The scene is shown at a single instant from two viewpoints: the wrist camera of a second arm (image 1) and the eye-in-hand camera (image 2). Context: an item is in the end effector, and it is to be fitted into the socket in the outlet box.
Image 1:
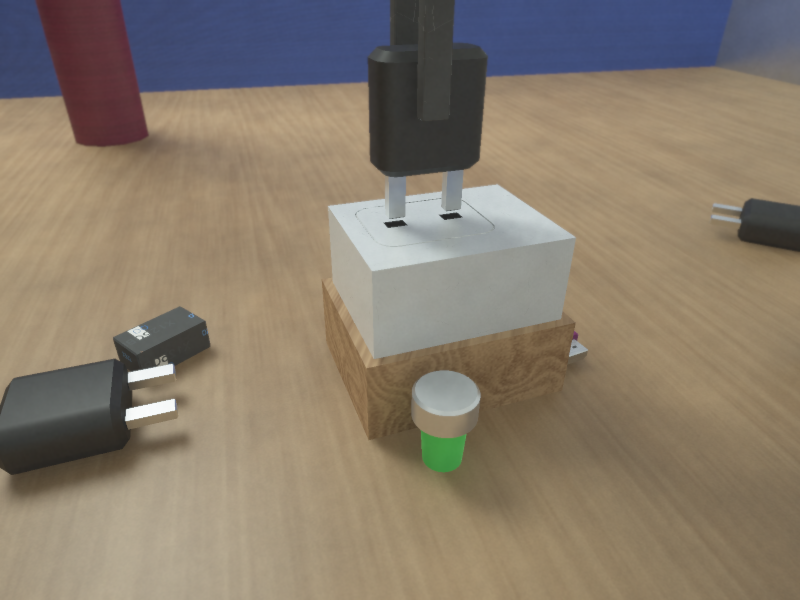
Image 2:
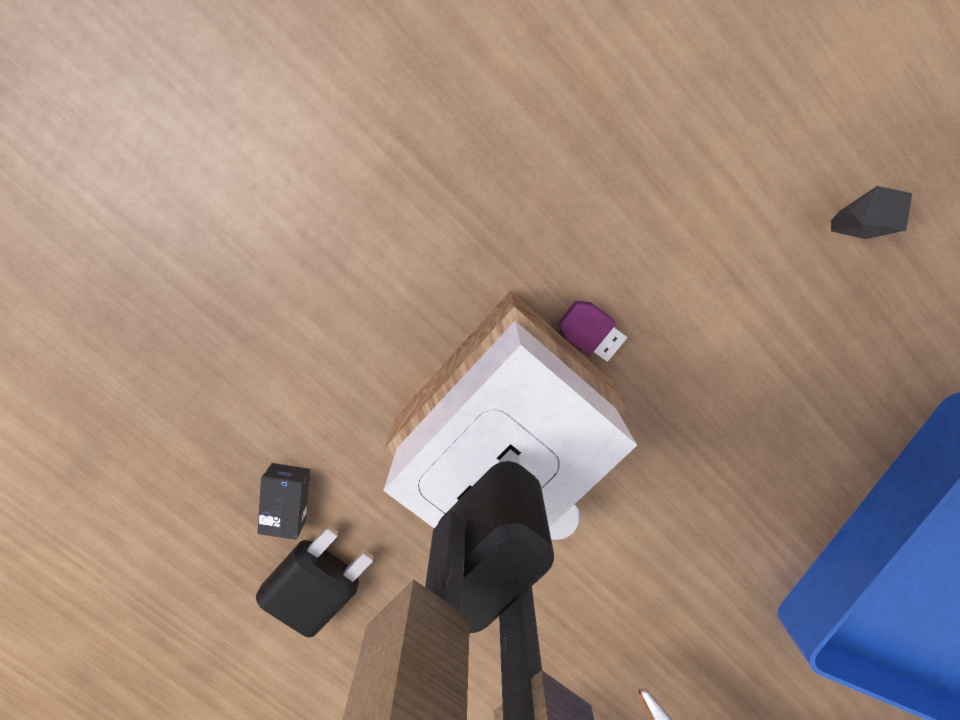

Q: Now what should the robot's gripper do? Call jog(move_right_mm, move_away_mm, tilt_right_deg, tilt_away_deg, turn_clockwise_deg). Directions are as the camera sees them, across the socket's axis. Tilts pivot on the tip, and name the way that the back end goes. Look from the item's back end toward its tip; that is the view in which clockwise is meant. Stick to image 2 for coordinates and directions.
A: jog(0.2, 0.3, 0, 0, 0)
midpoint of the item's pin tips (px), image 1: [423, 212]
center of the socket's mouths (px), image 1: [423, 219]
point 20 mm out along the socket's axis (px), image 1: [425, 166]
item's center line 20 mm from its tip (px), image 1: [425, 159]
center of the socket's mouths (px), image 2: [488, 475]
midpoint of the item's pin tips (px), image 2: [487, 478]
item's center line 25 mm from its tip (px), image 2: [488, 519]
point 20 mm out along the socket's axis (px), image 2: [489, 506]
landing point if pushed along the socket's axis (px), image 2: [487, 475]
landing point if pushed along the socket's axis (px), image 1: [423, 219]
